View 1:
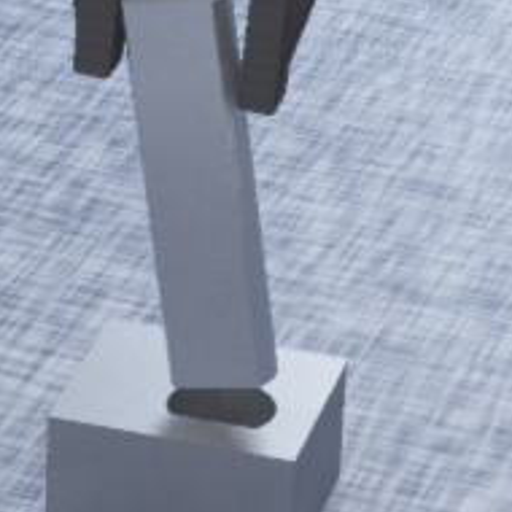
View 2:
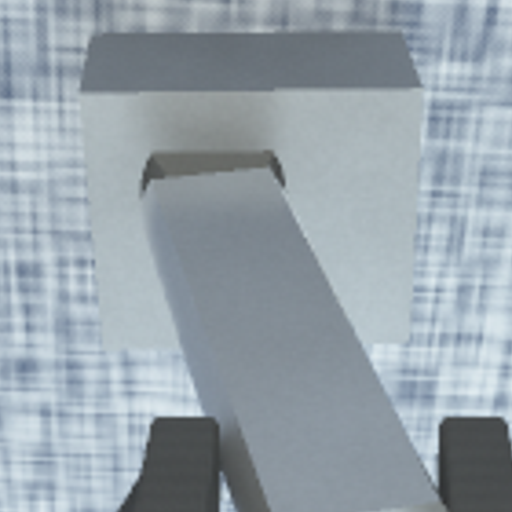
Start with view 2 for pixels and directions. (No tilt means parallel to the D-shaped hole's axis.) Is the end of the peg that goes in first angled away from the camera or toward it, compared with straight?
toward
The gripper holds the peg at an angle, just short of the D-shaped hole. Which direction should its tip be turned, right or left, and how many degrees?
Right, 11 degrees
